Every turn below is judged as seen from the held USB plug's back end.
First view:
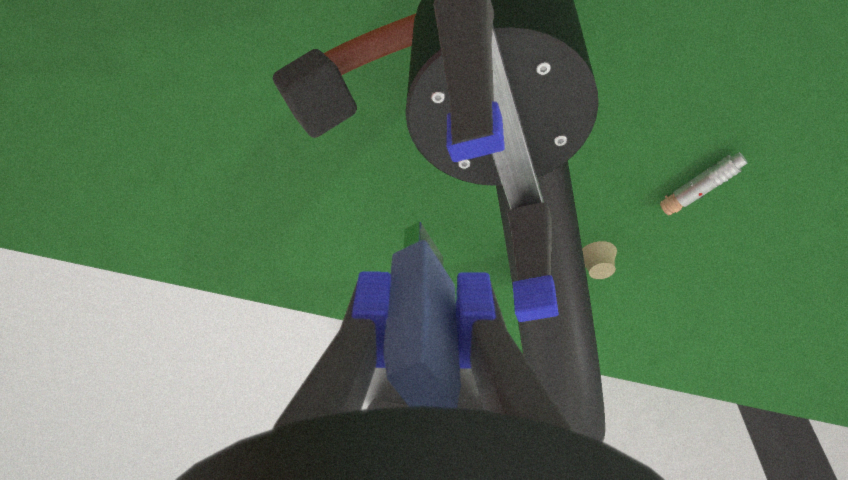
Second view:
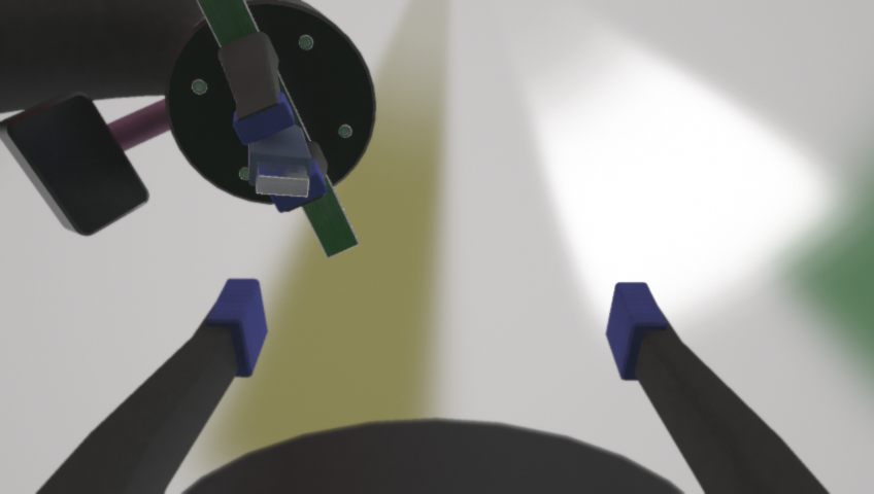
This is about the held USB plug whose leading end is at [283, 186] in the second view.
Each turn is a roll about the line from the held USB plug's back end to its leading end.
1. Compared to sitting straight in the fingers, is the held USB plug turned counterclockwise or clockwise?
Counterclockwise
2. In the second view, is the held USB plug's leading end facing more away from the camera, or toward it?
Toward
